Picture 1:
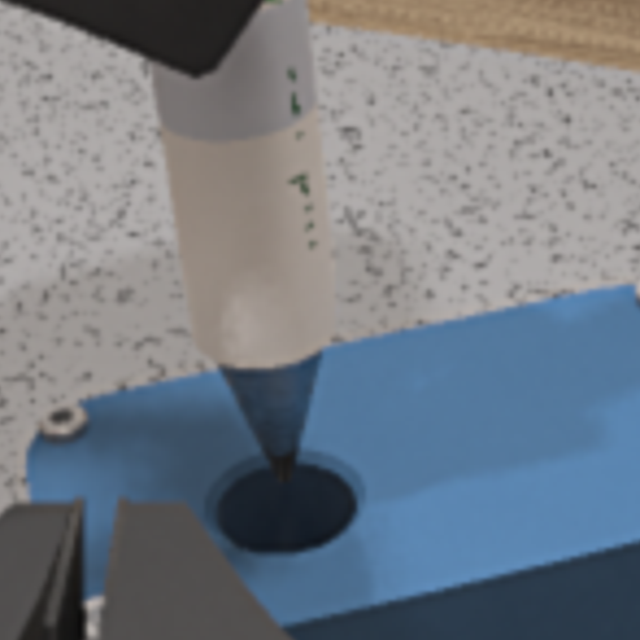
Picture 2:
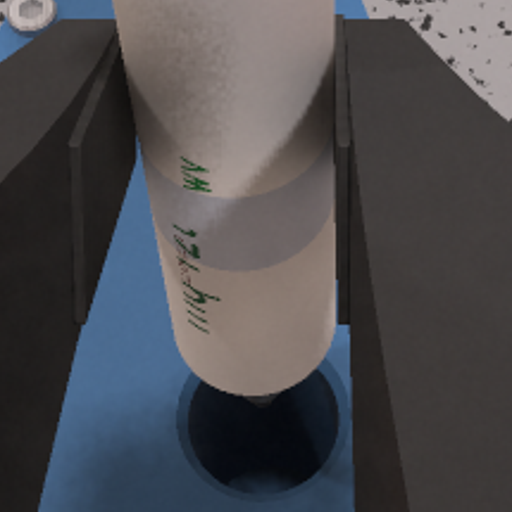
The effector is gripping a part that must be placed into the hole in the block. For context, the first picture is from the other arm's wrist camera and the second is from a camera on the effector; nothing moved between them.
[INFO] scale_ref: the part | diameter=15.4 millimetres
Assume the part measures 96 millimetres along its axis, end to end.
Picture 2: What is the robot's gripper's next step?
It's lined up and straight, so slide it straight in.
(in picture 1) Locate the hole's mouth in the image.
[285, 500]
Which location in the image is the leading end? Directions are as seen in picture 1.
[284, 478]
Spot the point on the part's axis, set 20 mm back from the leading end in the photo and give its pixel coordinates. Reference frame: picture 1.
[265, 327]
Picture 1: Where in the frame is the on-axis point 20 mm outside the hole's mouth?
[266, 353]
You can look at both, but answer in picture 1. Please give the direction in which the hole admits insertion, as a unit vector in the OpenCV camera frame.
[0.13, 0.81, 0.57]
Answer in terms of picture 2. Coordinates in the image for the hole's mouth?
[263, 414]
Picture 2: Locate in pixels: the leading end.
[262, 400]
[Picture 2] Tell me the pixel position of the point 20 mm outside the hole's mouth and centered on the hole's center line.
[257, 335]
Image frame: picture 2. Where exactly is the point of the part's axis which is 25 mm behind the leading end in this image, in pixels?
[252, 294]
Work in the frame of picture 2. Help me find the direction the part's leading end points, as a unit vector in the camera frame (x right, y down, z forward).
[0.01, 0.63, 0.78]
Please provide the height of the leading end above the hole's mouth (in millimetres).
3.1 mm
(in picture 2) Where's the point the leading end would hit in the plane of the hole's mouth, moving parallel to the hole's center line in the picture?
[263, 412]
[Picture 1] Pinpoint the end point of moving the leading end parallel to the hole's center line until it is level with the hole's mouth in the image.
[287, 499]
